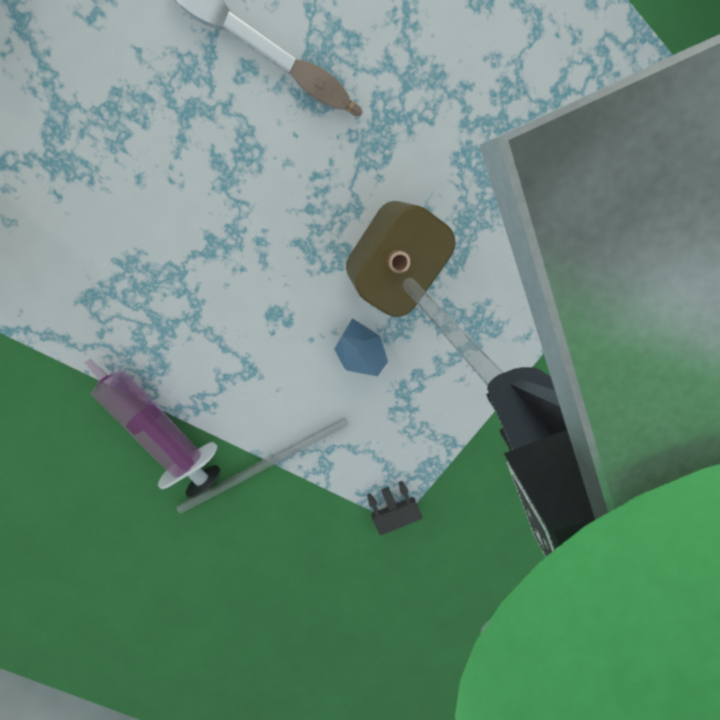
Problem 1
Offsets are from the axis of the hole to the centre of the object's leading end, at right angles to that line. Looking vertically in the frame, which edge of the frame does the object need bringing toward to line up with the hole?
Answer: The top edge

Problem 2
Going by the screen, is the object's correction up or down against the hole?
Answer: The correction is up on the screen.

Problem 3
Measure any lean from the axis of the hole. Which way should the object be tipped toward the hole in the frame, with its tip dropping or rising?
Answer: dropping

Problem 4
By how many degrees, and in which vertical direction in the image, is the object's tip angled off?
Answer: 4.8° up

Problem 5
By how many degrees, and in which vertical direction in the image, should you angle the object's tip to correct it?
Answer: 4.8° down

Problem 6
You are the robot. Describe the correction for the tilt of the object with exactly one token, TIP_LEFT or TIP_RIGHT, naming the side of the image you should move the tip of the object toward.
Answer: TIP_RIGHT

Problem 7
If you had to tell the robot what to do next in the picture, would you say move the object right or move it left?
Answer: I'd say move it left.
